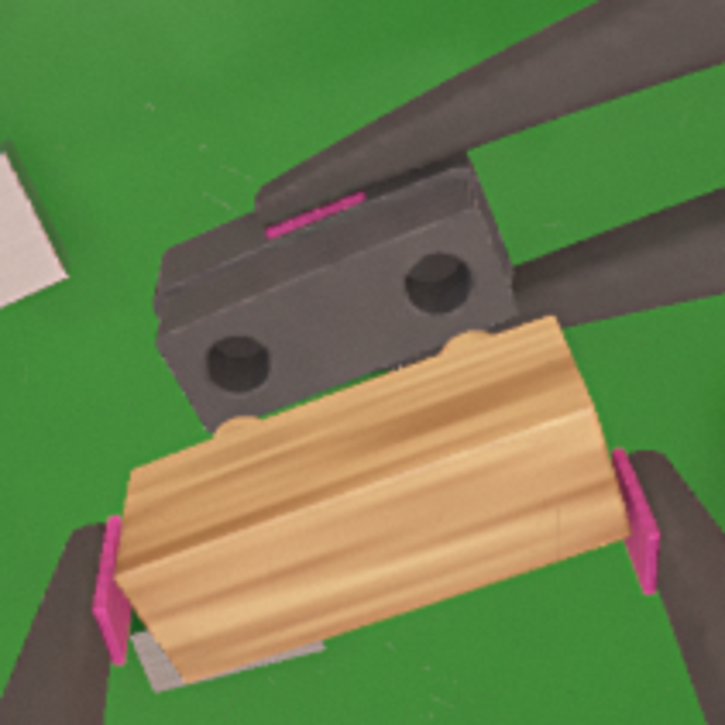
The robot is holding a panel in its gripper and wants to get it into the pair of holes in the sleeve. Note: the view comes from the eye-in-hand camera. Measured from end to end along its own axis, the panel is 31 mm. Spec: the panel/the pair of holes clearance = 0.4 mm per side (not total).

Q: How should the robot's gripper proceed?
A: Shift the panel 1.6 mm left. Then guide it straight in.

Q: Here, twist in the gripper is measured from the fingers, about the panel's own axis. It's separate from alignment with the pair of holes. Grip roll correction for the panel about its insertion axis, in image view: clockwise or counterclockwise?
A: clockwise

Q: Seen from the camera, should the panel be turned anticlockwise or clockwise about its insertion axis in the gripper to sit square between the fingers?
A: Clockwise
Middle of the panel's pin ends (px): (357, 401)
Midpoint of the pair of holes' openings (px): (337, 326)
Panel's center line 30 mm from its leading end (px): (373, 553)
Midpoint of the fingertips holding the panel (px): (368, 509)
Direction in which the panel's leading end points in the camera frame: [-0.07, -0.61, 0.79]
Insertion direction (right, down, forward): [-0.08, -0.62, 0.78]
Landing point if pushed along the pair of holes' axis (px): (349, 327)
